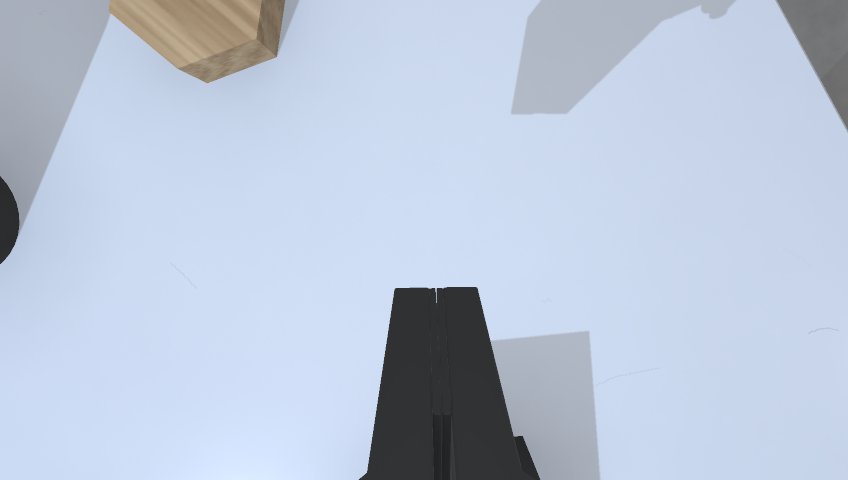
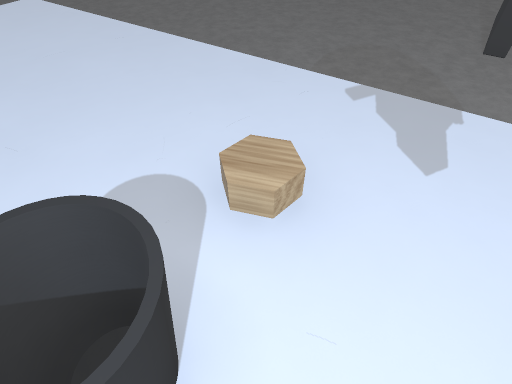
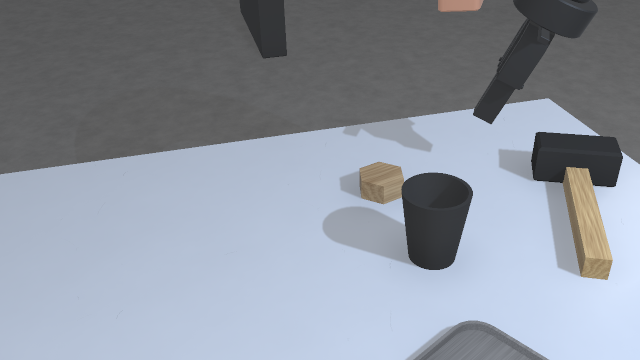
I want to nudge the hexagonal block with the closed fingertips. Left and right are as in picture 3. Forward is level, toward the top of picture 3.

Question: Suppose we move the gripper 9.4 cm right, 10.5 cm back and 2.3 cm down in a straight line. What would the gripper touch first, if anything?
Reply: Nothing
